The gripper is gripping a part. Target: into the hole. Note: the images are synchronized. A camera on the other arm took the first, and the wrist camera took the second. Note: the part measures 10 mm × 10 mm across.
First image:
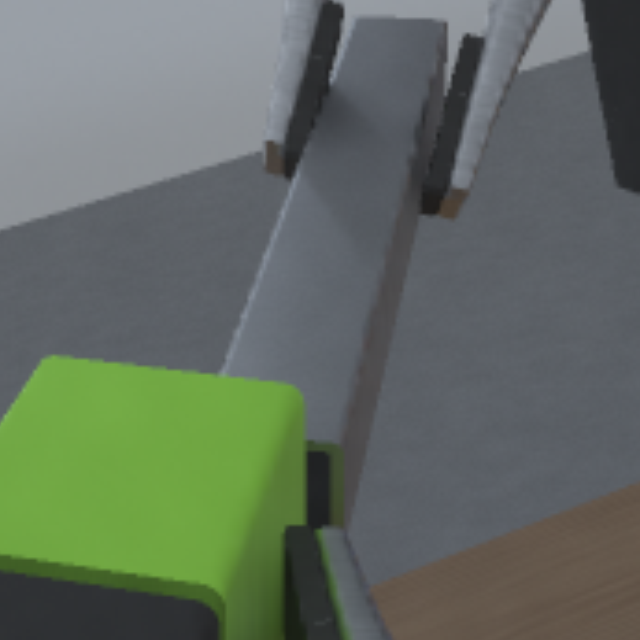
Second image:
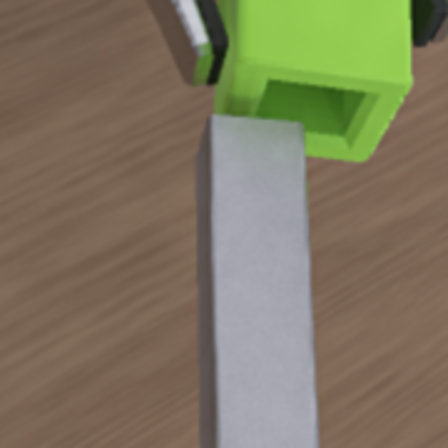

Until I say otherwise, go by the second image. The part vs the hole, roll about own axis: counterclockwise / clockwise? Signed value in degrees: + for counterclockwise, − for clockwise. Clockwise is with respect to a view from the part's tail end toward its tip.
0
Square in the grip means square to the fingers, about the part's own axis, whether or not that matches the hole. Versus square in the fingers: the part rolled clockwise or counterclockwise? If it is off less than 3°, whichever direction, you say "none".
clockwise
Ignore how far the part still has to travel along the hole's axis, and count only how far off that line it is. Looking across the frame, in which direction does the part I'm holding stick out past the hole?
To the left.
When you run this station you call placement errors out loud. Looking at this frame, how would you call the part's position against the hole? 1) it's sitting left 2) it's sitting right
1
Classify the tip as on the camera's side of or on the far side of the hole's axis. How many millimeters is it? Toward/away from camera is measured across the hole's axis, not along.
1.1 mm to the far side
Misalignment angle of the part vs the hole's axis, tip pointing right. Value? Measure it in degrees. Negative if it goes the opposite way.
-3
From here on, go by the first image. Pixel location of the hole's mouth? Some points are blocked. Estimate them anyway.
[174, 481]
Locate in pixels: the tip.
[269, 498]
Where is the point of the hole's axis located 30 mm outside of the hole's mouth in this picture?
[273, 272]
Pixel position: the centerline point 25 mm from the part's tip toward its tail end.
[325, 311]
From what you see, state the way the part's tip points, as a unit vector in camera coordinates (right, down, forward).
[-0.21, 0.45, -0.87]
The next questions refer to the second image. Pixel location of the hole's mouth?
[308, 116]
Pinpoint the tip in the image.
[248, 142]
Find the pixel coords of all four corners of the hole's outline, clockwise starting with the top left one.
[269, 84], [368, 97], [343, 145], [250, 133]
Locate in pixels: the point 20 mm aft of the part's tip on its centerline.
[254, 320]
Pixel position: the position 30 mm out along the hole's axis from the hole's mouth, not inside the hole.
[306, 389]
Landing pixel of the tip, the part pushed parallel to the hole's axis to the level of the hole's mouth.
[249, 119]
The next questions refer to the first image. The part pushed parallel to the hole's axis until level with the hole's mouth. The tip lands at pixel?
[260, 521]
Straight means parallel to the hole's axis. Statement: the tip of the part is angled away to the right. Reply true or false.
true
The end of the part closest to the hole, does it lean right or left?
It leans right.
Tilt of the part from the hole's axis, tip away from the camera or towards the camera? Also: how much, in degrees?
0°
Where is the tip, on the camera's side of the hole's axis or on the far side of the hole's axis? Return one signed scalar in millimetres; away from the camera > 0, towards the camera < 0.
0.2
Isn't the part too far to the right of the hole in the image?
Yes
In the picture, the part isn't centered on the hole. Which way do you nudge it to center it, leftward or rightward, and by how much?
Leftward, 6.3 mm
